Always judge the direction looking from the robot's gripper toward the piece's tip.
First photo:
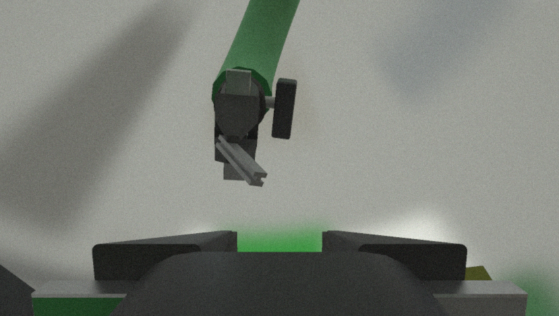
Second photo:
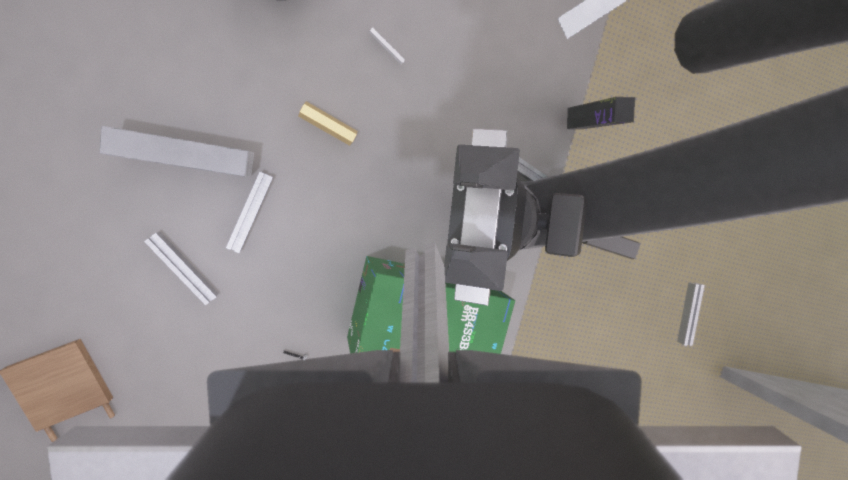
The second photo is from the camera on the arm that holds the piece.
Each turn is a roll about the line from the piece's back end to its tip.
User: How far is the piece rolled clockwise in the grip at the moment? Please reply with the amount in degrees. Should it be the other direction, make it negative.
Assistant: -19
